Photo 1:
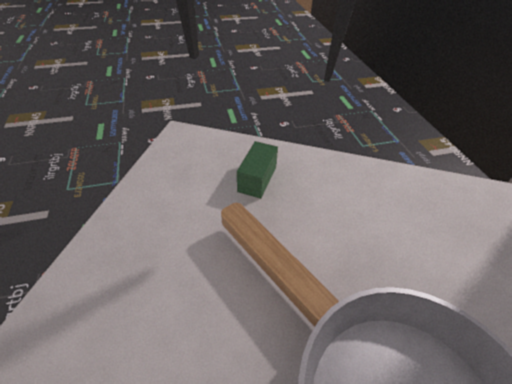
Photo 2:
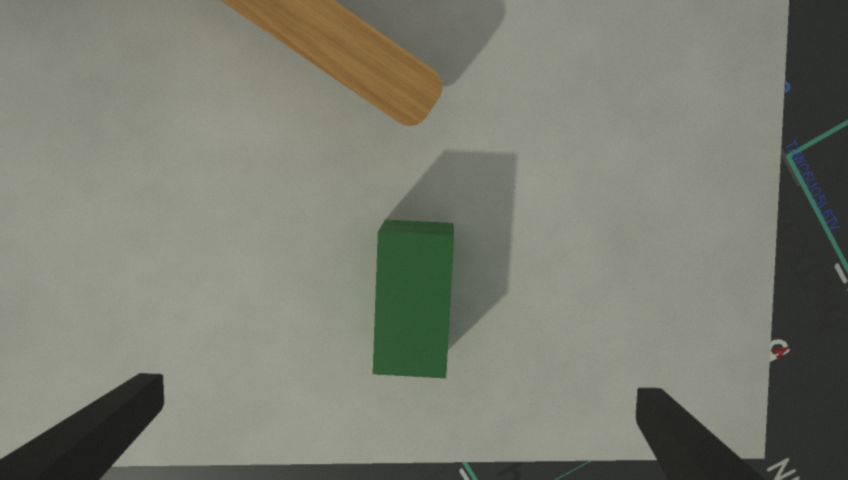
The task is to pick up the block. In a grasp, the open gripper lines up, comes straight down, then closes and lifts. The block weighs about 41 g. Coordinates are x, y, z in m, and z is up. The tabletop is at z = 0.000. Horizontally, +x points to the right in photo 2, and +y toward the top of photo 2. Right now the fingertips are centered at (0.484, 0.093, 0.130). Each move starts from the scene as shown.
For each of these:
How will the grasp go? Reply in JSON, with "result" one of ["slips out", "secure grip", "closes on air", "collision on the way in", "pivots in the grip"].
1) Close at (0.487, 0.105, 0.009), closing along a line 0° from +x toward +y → {"result": "secure grip"}
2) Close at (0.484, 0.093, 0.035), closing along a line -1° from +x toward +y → {"result": "closes on air"}
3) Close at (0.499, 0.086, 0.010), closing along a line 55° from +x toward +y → {"result": "slips out"}
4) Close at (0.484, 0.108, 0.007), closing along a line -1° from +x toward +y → {"result": "secure grip"}
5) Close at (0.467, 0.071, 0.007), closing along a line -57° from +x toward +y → {"result": "slips out"}
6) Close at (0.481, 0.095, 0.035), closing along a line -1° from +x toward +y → {"result": "closes on air"}
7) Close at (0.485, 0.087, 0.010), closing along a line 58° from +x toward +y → {"result": "secure grip"}
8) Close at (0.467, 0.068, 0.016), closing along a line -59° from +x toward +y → {"result": "slips out"}
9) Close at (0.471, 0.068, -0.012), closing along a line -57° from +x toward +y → {"result": "collision on the way in"}
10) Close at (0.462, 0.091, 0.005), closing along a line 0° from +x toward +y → {"result": "secure grip"}
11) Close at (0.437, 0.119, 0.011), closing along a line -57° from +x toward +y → {"result": "collision on the way in"}
